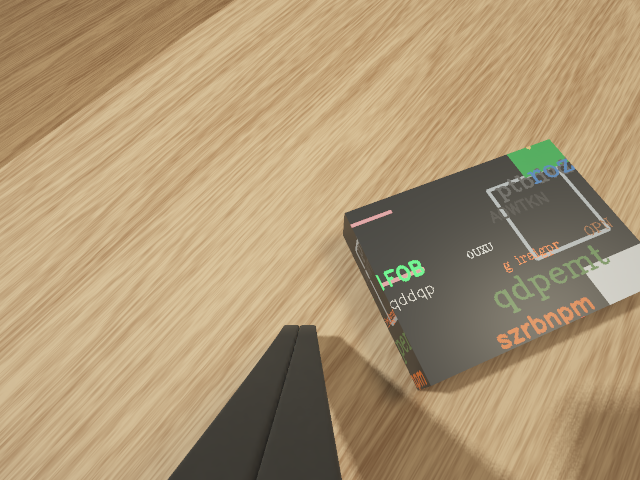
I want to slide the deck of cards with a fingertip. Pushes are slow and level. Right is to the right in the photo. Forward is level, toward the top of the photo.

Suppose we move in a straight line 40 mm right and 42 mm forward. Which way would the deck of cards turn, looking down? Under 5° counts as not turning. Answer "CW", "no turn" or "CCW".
CW

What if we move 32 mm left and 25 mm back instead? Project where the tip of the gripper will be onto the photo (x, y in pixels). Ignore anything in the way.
(198, 412)

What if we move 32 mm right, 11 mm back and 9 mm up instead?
(401, 361)

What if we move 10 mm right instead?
(328, 332)

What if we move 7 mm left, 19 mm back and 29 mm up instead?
(260, 384)

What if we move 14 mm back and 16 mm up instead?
(295, 369)
